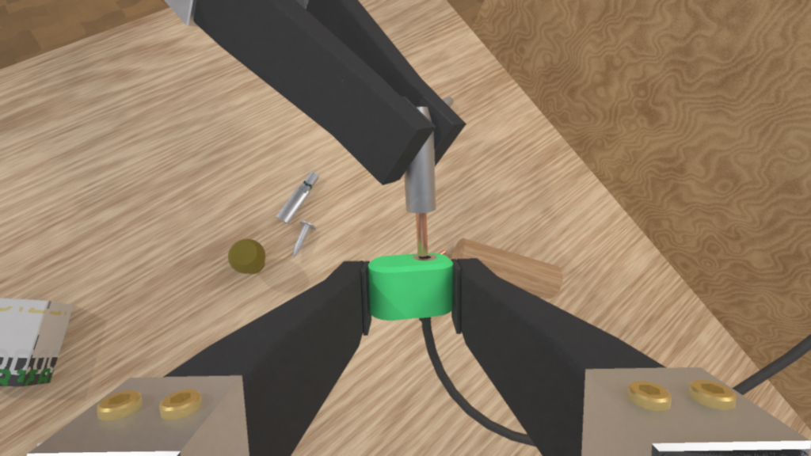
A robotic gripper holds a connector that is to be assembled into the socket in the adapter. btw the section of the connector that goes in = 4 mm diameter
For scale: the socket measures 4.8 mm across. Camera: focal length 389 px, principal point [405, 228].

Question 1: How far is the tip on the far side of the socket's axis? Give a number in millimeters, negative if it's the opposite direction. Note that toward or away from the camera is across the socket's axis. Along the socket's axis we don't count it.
0.8
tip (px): [422, 255]
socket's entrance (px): [424, 257]
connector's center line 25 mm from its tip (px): [420, 190]
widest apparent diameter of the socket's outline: 13 px
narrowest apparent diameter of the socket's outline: 4 px
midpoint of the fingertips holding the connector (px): [425, 153]
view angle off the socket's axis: 74 degrees
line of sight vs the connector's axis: 69 degrees
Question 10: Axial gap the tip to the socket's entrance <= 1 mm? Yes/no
yes
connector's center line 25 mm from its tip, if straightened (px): [422, 189]
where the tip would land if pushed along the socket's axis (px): [422, 256]
